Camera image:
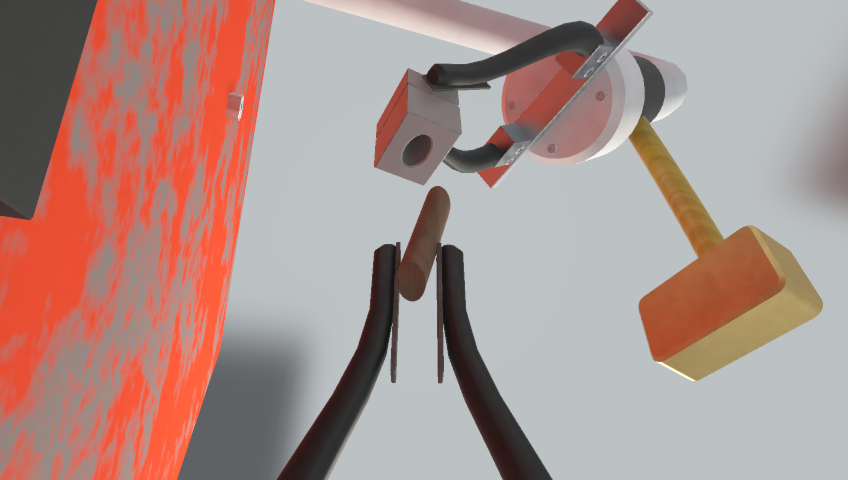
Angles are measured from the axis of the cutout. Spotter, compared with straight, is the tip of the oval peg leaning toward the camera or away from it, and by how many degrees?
Away from the camera, 9°

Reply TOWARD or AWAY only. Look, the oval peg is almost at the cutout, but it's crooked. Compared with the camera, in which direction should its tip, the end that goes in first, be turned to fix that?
TOWARD

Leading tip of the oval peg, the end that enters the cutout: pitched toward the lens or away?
Away

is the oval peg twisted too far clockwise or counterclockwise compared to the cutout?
counterclockwise

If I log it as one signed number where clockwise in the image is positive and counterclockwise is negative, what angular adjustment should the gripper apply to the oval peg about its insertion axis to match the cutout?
27°

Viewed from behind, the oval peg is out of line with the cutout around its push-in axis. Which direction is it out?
Counterclockwise

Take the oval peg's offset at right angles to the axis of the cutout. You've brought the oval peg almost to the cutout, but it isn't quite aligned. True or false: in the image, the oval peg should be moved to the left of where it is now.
True

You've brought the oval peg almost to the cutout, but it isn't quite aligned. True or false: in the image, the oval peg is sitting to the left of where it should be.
False

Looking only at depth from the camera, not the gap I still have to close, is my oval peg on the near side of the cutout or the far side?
It's on the near side.

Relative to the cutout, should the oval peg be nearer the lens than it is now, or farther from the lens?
Farther

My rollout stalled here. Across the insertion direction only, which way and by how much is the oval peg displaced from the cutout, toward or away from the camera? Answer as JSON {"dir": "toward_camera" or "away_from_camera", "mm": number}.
{"dir": "toward_camera", "mm": 2}

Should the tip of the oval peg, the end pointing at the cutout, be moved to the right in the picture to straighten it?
No

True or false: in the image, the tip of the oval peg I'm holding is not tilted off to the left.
True

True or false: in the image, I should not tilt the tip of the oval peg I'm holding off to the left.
False
